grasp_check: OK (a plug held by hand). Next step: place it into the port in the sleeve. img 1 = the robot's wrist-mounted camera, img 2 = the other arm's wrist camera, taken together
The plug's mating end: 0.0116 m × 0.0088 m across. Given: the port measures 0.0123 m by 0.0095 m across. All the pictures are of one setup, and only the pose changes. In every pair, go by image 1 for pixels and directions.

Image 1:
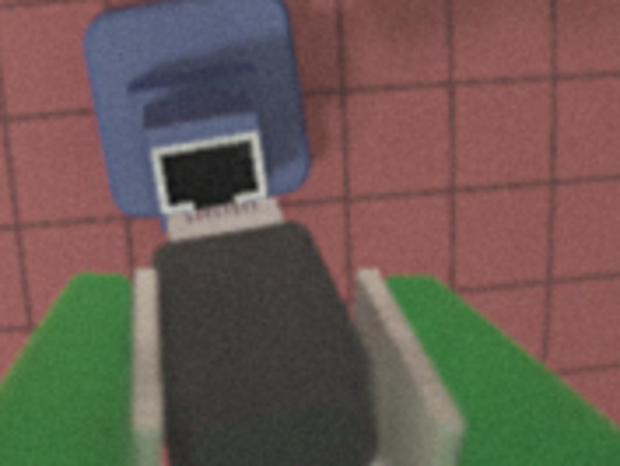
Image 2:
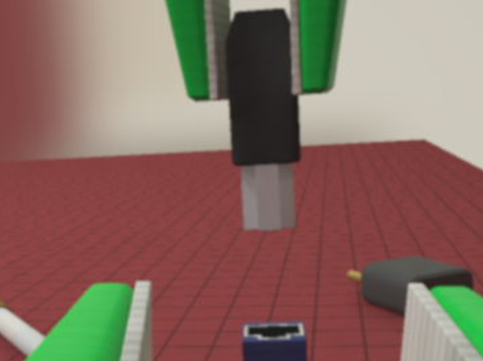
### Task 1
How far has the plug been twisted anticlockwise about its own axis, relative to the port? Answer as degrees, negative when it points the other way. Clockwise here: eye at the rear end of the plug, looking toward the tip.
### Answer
0
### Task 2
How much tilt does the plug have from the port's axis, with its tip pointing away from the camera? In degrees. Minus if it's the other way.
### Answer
0
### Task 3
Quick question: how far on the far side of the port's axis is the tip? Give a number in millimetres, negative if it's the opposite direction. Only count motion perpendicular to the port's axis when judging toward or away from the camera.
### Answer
0.1
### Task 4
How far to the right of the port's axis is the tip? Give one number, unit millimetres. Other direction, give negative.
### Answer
0.1

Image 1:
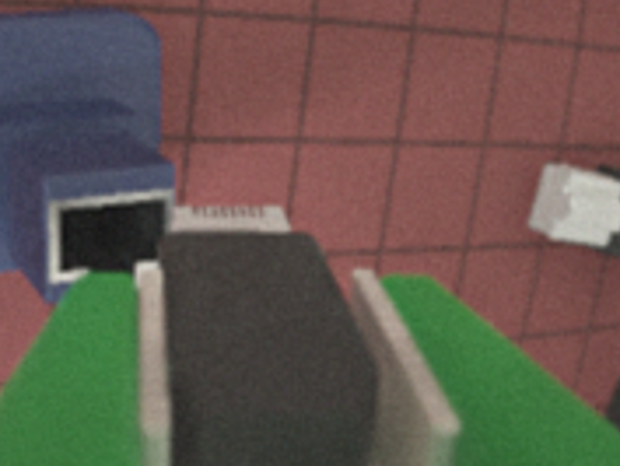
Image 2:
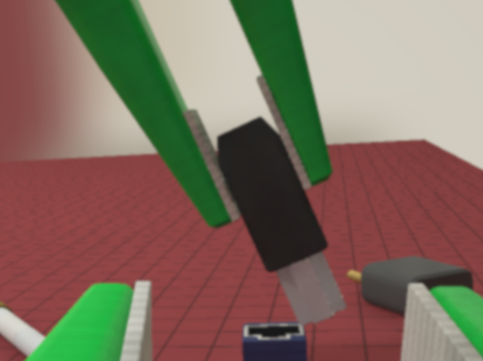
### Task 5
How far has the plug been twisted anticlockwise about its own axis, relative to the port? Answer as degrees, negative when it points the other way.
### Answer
0
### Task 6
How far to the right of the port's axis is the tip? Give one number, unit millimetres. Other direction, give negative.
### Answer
11.7

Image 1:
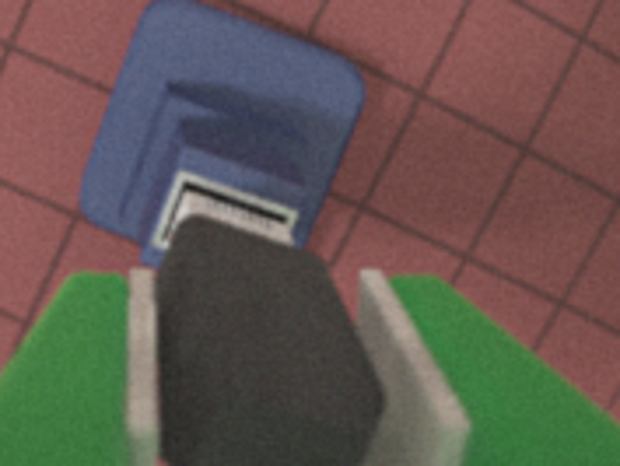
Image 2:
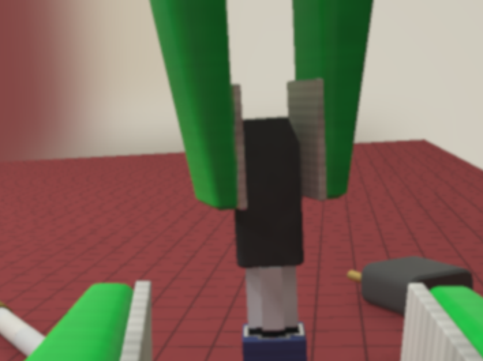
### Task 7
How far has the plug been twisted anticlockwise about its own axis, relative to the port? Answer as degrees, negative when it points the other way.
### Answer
0
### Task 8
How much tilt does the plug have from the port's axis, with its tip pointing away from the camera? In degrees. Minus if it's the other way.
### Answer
0
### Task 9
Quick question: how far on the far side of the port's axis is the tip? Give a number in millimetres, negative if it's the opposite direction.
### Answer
0.2
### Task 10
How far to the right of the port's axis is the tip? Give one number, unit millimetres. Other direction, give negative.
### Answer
-0.2

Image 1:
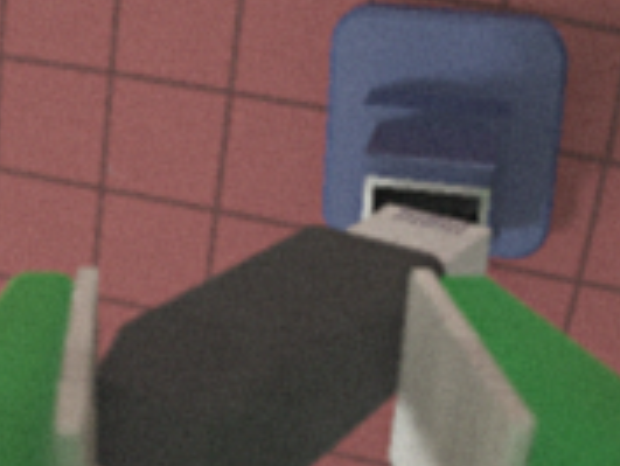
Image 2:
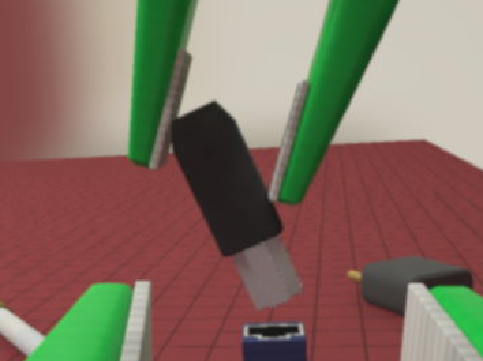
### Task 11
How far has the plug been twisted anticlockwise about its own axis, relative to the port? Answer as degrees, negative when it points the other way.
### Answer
0
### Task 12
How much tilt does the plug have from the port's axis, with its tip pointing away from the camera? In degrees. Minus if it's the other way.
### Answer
-3
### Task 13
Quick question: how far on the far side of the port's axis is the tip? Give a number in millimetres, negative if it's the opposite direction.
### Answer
-0.2
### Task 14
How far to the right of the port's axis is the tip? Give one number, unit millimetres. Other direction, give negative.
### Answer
1.8
